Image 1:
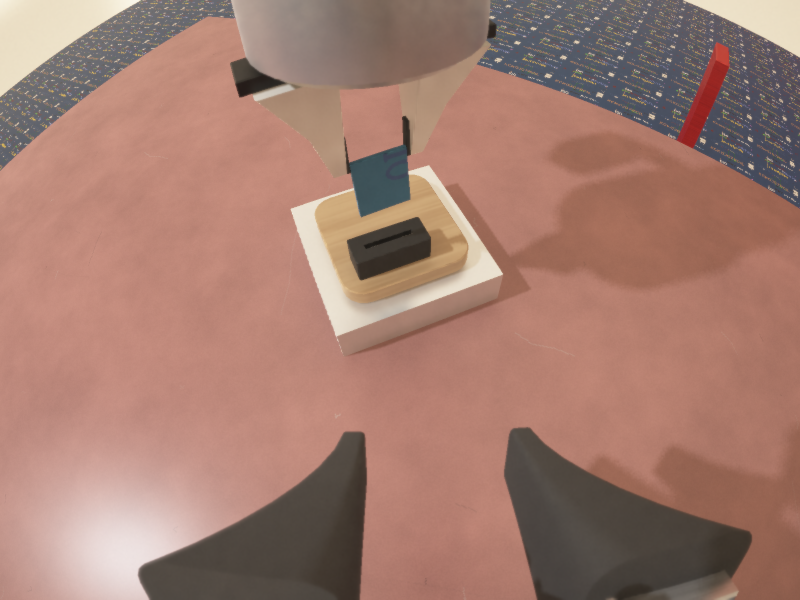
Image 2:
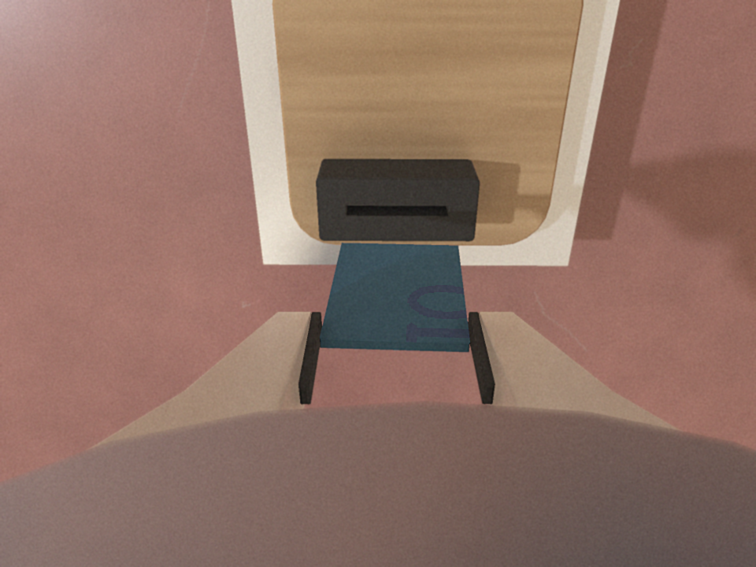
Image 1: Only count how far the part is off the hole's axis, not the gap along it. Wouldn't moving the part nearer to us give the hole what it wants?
Yes
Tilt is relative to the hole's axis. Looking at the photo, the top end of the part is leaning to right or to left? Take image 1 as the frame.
left
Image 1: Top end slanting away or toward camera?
toward
